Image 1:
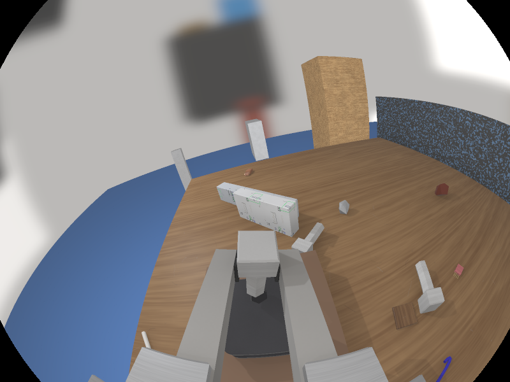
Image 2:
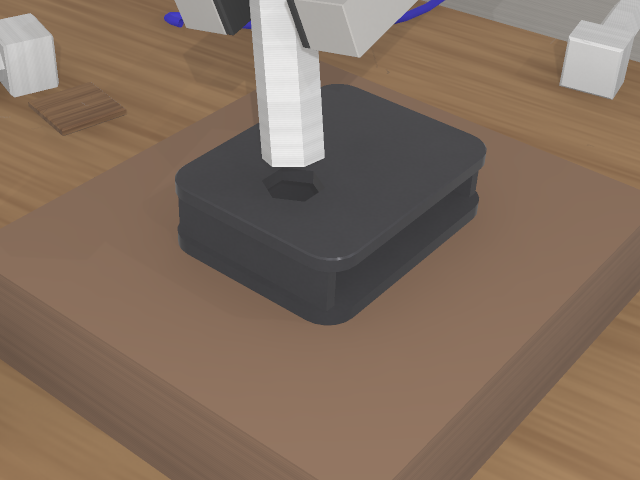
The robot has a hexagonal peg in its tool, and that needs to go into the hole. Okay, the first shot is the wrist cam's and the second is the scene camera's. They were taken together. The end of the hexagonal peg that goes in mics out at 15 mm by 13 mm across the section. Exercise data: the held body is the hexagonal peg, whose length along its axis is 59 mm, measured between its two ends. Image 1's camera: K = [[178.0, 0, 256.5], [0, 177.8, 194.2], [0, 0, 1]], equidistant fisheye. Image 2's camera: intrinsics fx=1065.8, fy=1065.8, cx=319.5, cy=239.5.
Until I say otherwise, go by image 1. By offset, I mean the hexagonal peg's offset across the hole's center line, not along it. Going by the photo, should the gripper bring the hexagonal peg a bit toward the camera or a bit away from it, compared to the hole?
A bit toward the camera, 1.9 mm.
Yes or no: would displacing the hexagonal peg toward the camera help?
Yes
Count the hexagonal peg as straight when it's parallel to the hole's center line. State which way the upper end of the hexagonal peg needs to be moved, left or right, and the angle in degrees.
Left, 10 degrees
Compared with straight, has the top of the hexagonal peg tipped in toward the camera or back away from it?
It has tipped 12 degrees in toward the camera.
